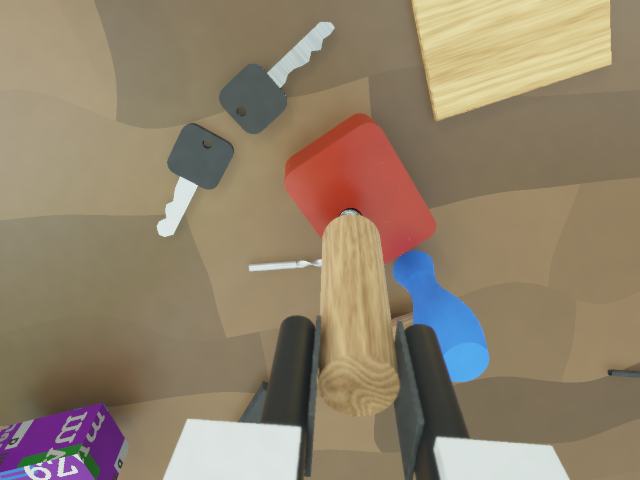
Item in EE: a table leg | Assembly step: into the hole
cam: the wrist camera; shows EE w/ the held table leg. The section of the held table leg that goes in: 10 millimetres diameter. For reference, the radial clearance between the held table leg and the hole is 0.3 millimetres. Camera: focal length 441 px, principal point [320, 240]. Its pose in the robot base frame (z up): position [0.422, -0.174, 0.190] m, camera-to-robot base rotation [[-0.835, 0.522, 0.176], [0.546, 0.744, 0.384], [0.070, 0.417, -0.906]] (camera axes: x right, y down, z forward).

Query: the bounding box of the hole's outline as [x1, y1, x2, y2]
[337, 207, 363, 231]
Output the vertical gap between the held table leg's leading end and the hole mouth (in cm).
0.06 cm
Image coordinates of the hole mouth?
[350, 219]
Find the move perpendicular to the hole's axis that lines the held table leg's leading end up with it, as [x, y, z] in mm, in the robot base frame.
[-0.2, 0.1, 0.0]
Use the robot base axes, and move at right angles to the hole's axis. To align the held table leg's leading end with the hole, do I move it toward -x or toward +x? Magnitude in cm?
-x, 0.02 cm
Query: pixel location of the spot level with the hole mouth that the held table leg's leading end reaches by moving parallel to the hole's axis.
[349, 219]
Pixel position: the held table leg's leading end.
[350, 220]
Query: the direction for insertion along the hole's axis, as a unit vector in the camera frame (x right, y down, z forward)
[-0.07, -0.42, 0.91]
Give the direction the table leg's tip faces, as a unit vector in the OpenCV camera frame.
[0.04, -0.41, 0.91]
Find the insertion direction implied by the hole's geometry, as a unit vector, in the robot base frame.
[0.00, 0.00, -1.00]
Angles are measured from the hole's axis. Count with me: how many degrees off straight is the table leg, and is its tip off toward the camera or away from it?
2 degrees, away from the camera.
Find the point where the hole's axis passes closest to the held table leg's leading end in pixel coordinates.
[350, 220]
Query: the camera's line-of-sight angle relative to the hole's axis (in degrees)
23 degrees
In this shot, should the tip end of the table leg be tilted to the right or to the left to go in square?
It should be tilted to the left.
